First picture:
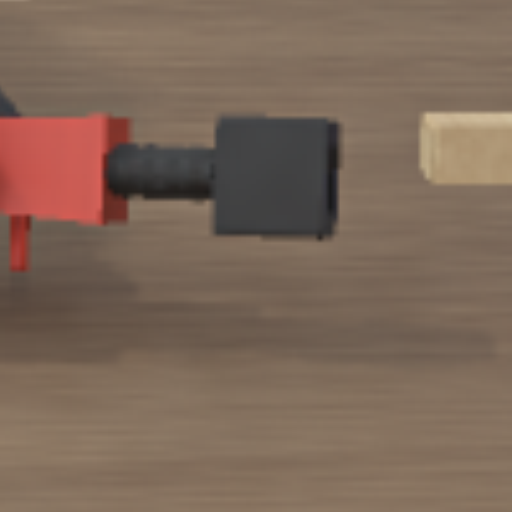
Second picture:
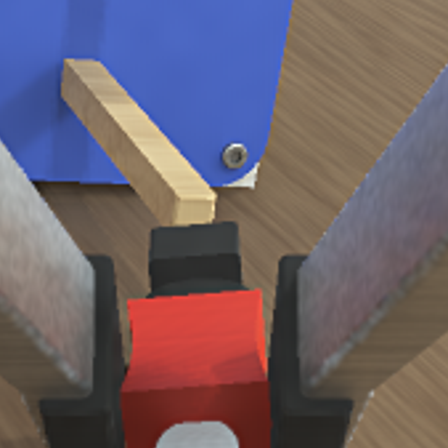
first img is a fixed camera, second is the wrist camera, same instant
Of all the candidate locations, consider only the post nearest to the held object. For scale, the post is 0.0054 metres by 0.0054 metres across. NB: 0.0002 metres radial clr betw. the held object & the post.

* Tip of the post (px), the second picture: (194, 216)
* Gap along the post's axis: 7.8 mm
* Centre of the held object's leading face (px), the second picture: (197, 265)

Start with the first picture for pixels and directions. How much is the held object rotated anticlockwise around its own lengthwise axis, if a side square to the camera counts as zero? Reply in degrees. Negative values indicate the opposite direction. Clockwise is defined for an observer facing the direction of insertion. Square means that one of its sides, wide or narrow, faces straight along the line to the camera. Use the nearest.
0
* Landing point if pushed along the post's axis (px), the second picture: (177, 240)
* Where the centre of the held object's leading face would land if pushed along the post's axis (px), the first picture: (419, 178)
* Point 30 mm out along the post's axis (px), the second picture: (278, 318)

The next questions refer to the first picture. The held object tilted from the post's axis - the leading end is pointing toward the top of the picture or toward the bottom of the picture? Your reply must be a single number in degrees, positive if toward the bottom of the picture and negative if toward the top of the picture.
3

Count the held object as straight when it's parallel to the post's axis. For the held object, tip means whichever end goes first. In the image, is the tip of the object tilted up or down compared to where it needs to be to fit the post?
down
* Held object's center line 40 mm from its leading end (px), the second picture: (197, 423)
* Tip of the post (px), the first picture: (425, 148)

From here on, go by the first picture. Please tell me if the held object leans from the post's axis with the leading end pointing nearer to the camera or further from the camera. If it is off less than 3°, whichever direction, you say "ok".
Nearer

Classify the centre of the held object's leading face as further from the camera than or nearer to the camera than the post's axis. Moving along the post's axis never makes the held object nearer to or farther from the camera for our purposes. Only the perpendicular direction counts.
Further

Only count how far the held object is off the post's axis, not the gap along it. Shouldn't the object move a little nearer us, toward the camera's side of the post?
Yes
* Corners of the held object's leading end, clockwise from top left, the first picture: (328, 118), (341, 120), (336, 238), (322, 239)
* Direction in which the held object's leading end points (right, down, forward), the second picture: [0.00, -0.56, 0.83]

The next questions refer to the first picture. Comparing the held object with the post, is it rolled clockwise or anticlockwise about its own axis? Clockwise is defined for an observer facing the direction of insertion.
Anticlockwise
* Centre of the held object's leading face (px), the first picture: (332, 179)
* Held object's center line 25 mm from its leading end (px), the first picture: (55, 167)

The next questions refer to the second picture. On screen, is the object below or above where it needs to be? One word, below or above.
below

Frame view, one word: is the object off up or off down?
down
